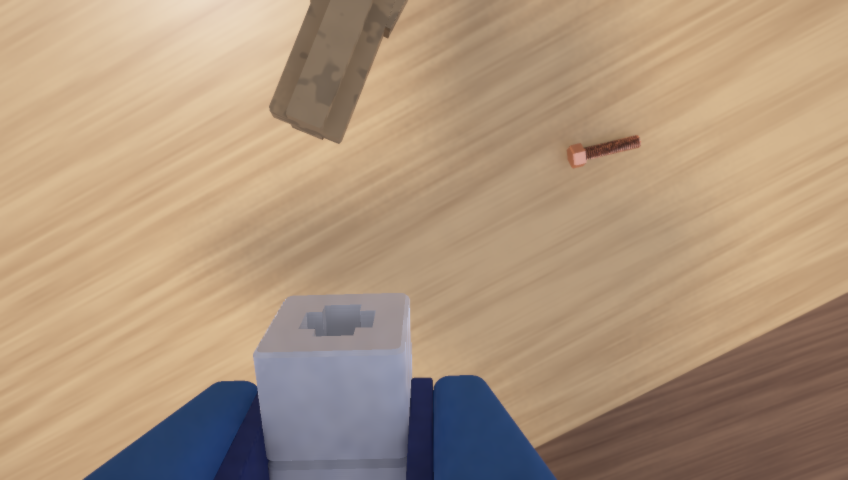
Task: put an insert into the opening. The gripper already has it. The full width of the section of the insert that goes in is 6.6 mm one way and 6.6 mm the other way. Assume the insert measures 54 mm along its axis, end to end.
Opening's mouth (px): (338,319)
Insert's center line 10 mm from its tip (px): (346,24)
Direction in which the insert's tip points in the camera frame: [-0.36, 0.93, -0.04]
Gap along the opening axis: 20.3 mm
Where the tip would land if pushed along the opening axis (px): (324,334)
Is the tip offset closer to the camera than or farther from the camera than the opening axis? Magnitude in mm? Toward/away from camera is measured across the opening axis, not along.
Closer, 3.2 mm
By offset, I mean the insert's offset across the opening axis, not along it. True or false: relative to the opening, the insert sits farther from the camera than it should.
False
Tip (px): (305,128)
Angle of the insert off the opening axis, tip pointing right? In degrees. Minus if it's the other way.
-26
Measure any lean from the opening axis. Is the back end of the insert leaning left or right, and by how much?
Right, 26°
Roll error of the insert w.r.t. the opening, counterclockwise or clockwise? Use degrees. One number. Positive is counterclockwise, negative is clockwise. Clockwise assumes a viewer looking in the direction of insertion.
6
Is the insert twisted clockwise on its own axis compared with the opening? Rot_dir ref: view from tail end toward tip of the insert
No
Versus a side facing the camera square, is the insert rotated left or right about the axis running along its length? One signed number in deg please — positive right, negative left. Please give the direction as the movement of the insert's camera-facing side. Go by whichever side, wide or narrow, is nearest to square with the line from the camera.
-7
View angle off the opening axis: 65°
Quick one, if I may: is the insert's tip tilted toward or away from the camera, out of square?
Toward
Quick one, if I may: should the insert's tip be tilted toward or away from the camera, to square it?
Away
